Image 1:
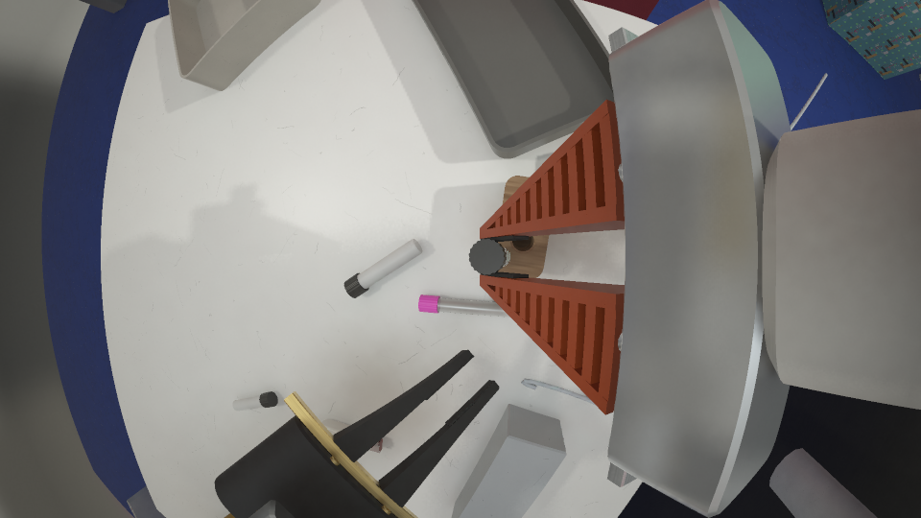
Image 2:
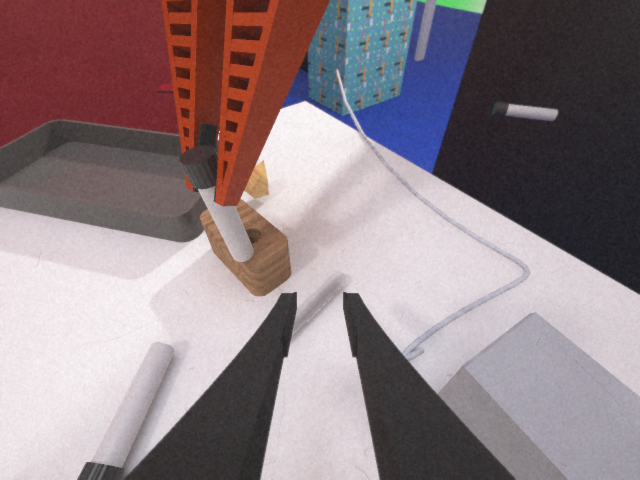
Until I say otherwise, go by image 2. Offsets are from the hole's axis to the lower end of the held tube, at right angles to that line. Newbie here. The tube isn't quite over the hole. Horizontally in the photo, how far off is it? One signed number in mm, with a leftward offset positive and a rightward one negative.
+5.7 mm
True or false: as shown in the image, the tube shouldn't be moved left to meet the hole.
True
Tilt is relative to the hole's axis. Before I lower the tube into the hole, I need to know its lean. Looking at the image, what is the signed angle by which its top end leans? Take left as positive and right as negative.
7°
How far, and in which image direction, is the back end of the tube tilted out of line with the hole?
7° to the left
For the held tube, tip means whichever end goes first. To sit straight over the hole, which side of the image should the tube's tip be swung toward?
Left
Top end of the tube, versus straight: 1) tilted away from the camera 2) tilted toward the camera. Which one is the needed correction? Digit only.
2
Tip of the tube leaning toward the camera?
Yes
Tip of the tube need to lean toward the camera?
No
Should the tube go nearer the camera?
No
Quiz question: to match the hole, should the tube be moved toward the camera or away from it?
Away from it
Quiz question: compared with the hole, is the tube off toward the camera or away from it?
Toward it
